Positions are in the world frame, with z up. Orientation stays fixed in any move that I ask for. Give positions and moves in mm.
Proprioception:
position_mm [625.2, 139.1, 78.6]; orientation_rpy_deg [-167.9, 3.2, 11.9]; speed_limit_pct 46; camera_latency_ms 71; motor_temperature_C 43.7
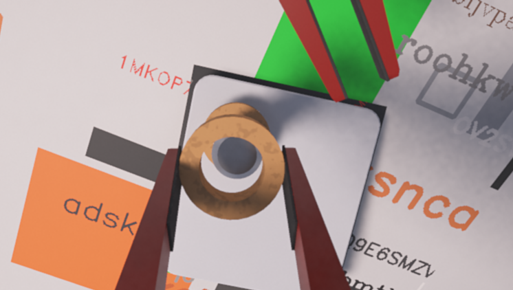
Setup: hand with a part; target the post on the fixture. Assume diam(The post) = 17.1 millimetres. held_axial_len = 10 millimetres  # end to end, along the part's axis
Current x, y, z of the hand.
[625.2, 139.1, 78.6]
